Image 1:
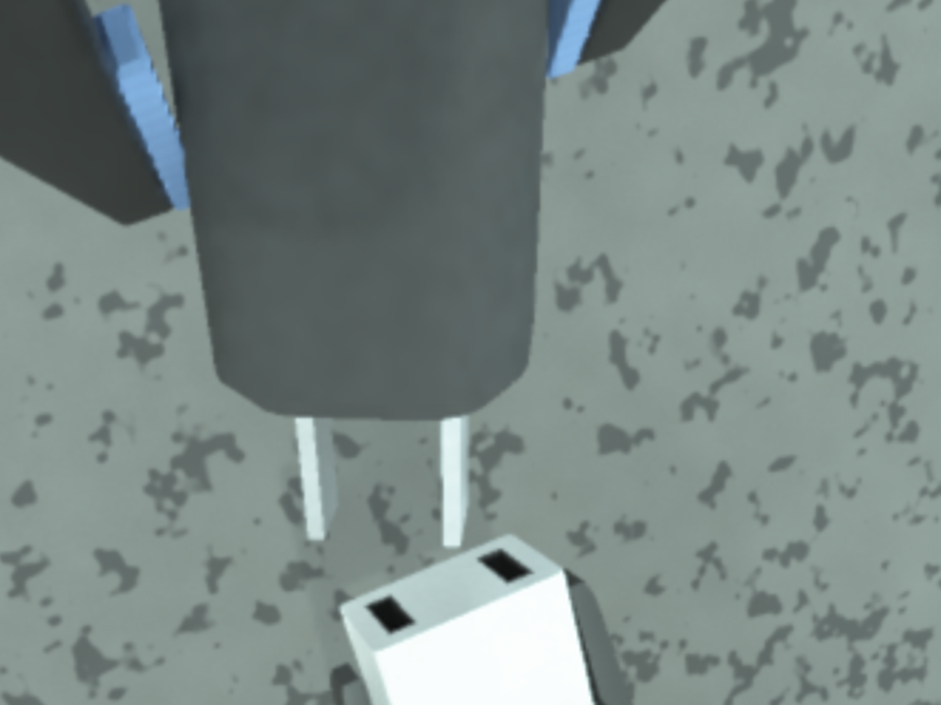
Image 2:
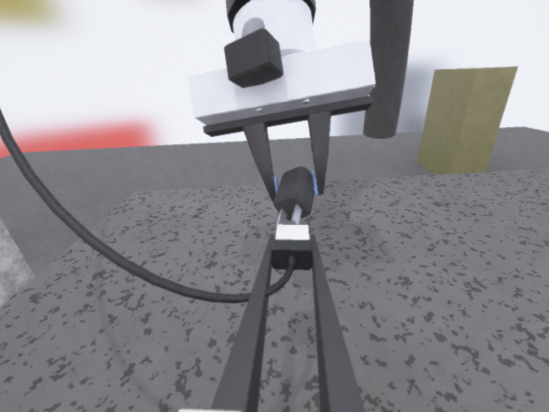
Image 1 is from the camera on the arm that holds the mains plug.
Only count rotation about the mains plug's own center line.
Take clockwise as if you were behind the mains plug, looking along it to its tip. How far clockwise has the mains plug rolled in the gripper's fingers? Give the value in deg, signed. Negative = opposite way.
22

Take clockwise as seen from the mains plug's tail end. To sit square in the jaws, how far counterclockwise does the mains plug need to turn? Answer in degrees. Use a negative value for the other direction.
22

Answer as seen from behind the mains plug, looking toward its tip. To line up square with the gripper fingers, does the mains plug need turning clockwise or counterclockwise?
Counterclockwise
